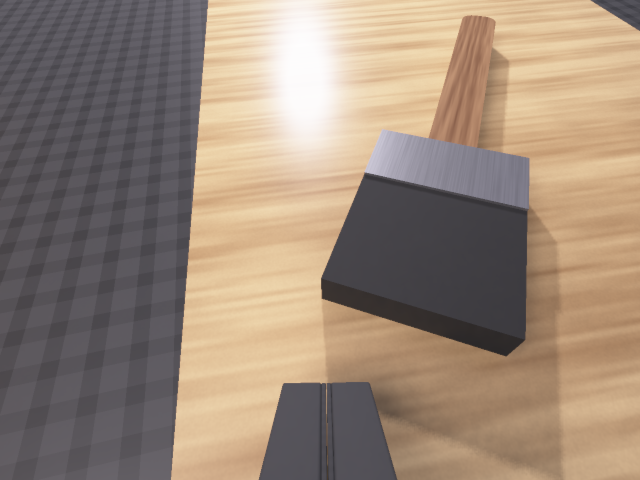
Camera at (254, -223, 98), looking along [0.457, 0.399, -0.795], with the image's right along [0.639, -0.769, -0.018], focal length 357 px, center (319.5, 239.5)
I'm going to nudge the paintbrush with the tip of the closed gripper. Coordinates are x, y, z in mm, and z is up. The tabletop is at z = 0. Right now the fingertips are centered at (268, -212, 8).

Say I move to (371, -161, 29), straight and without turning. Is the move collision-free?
No
